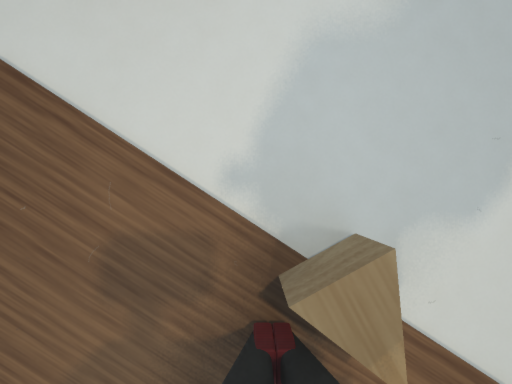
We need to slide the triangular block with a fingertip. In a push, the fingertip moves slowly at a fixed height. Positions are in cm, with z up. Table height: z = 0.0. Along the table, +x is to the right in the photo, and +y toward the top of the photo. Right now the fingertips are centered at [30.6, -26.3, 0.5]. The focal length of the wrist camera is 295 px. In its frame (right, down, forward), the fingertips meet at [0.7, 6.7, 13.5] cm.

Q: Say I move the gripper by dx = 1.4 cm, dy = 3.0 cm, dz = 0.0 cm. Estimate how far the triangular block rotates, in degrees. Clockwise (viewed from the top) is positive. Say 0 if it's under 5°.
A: 42

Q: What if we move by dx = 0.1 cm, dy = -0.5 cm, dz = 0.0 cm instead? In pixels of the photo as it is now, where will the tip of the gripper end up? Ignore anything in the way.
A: [274, 348]

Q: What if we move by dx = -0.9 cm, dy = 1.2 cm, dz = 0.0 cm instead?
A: [251, 311]
